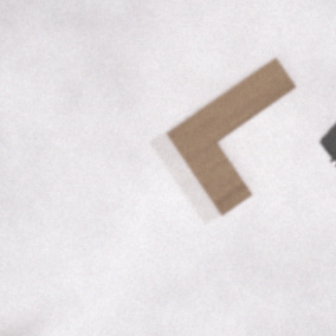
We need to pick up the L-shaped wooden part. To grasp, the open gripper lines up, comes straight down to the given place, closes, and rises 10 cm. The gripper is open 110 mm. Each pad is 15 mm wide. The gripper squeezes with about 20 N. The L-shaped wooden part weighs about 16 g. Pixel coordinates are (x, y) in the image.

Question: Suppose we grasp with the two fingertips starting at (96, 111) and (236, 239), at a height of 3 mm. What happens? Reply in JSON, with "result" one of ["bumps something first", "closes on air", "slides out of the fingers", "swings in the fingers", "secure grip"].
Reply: {"result": "slides out of the fingers"}
